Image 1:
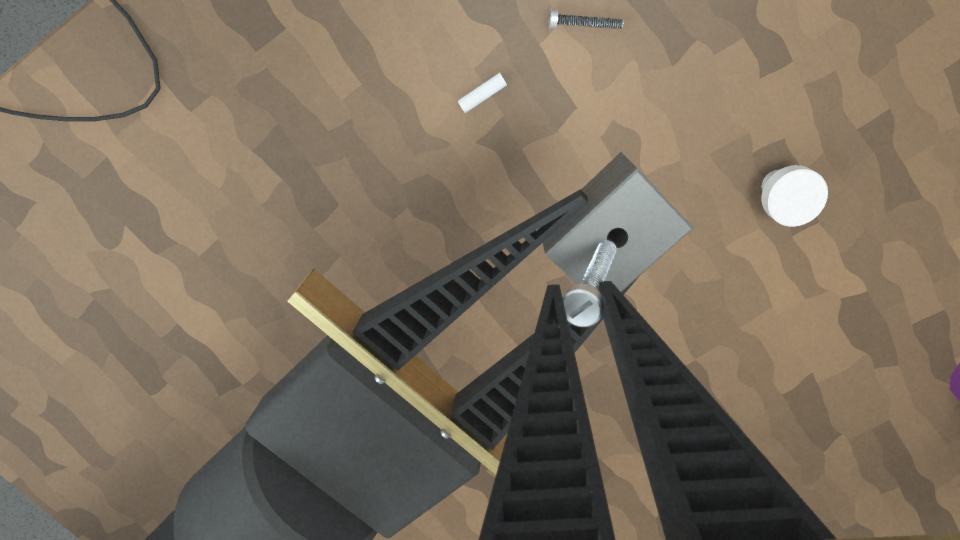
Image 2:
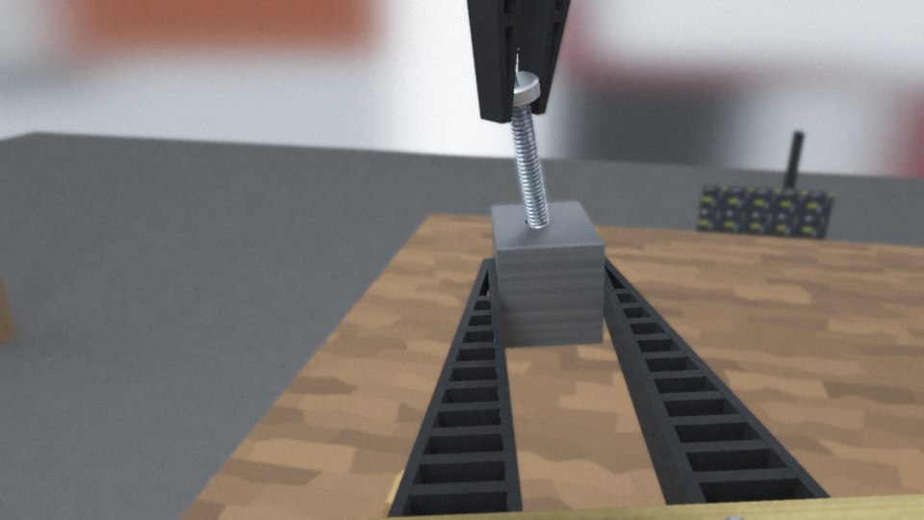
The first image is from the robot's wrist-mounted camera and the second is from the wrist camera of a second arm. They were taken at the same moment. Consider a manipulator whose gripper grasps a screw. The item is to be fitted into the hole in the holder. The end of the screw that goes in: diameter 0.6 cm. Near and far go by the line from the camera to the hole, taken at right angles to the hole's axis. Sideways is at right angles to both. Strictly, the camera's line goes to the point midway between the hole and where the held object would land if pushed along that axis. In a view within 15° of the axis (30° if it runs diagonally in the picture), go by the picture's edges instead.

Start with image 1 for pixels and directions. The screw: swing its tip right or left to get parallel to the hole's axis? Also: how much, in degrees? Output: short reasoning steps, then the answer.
Tip at (607, 248)
30 mm back along its center line: (589, 289)
If it were straight, that would be at (624, 282)
The difference has a component of 34.7 px left
At about 3.6 px/mm, that's 34.7 / 3.6 = 9.6 mm
Its tail end leans asin(9.6 / 30) = 19° that way, so its tip points right
Answer: left, 19°
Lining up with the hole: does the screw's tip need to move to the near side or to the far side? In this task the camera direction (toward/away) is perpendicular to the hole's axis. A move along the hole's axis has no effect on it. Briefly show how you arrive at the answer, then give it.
Image 1: tip at (607, 248), hole at (617, 237)
Image 2: tip at (538, 222), hole at (537, 221)
Let g be the gap along the axis, d the offset away from image 1's camera, and s the offset to the right in image 1
s ≈ -4.3 mm
In image 1 it looks 1.3 mm out along the axis: 0.35 g + 0.94 d + 0.03 s = 1.3
In image 2 it looks -0.4 mm out along the axis: 0.95 g - 0.05 d + 0.3 s = -0.4
Solving: g = 1.0 mm, d = 1.1 mm
Answer: near side
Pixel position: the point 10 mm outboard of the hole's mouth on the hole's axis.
(623, 247)
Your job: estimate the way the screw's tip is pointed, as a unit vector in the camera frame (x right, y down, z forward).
[0.33, -0.42, 0.85]
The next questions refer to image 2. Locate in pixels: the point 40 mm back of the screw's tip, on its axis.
(515, 88)
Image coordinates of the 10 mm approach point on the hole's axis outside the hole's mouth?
(536, 187)
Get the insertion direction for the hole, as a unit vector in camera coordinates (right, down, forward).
[0.06, 0.93, 0.35]
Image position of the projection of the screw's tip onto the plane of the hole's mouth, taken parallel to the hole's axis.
(538, 226)
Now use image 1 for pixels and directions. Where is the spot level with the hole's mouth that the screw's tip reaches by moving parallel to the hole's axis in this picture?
(606, 247)
